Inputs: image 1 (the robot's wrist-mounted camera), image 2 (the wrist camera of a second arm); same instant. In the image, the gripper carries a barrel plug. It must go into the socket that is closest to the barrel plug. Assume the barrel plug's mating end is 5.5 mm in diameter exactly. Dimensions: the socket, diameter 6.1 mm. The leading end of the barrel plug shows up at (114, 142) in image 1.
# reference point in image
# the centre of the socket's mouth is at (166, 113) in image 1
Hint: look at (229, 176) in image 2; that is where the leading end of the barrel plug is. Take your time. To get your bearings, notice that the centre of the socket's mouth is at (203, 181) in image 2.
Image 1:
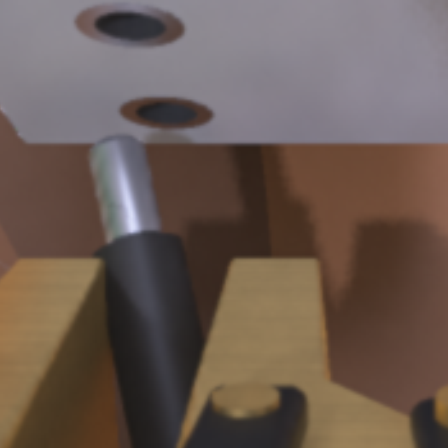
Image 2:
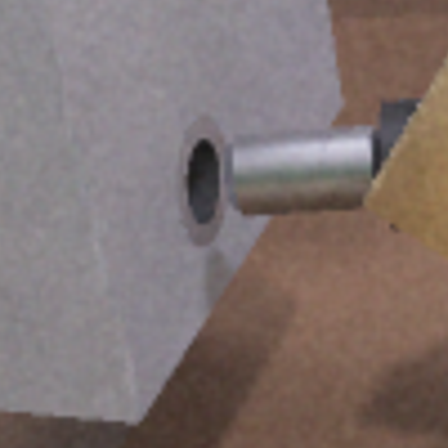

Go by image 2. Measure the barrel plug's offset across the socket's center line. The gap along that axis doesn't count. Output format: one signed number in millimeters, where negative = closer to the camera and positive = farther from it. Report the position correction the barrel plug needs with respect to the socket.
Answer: 5

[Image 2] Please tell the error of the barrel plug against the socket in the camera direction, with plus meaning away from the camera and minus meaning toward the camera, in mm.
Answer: -5 mm

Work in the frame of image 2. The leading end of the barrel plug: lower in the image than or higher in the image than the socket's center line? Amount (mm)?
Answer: 0 mm

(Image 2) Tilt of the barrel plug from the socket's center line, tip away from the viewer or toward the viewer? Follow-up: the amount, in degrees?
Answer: Toward, 11.8 degrees

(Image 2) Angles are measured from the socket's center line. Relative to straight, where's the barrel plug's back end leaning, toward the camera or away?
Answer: It's leaning away from the camera.
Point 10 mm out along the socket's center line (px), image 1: (163, 209)
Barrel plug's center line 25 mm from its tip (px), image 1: (167, 390)
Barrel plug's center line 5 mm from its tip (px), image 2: (301, 171)
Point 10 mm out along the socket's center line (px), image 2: (335, 190)
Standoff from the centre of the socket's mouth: 4 mm
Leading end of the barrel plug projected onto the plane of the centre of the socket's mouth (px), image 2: (172, 172)
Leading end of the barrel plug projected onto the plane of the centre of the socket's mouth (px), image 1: (116, 101)
